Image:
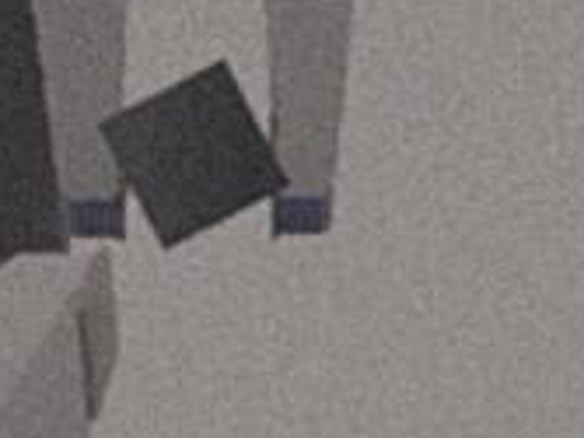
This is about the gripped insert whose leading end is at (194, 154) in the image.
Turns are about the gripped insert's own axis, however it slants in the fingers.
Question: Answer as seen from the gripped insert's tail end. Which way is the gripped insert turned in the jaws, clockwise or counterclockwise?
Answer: clockwise
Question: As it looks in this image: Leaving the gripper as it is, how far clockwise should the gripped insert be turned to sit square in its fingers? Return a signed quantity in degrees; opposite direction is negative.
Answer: 27
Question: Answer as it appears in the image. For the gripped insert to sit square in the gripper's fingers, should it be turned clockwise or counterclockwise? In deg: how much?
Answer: clockwise, 27 degrees
